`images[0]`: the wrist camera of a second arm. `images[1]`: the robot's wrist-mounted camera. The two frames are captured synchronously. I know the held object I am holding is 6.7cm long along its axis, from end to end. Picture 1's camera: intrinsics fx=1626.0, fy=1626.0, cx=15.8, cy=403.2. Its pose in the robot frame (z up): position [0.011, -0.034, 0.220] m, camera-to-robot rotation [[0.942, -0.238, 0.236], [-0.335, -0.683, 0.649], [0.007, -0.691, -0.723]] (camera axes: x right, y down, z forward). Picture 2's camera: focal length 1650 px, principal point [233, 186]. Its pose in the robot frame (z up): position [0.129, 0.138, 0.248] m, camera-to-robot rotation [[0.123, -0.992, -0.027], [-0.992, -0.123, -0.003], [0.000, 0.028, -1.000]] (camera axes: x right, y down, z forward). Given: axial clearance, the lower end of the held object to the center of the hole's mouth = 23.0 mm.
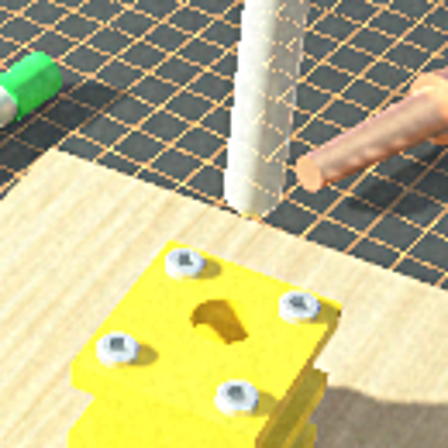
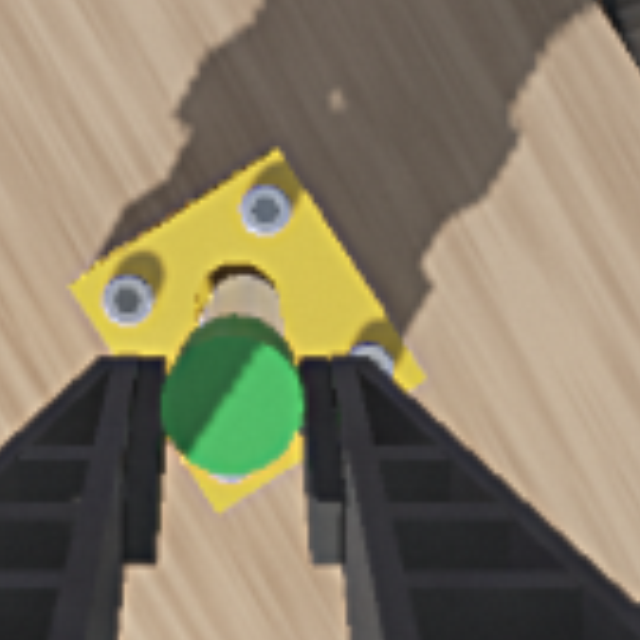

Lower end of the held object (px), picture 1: [250, 210]
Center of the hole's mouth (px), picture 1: [223, 320]
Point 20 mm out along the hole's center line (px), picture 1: [236, 225]
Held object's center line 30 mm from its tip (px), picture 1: [271, 41]
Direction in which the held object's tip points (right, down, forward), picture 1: [0.00, 0.70, 0.71]
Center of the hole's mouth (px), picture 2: [237, 304]
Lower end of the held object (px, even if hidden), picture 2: [244, 310]
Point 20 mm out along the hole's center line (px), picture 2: [237, 322]
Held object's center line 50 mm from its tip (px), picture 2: [236, 373]
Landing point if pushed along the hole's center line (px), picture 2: [243, 291]
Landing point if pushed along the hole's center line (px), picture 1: [235, 320]
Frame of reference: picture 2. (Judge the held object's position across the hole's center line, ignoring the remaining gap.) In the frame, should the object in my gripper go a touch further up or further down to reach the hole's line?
down
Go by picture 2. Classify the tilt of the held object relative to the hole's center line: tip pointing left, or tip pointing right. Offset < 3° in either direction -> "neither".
neither
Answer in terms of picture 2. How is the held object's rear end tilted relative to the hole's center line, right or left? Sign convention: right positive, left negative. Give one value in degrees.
-1
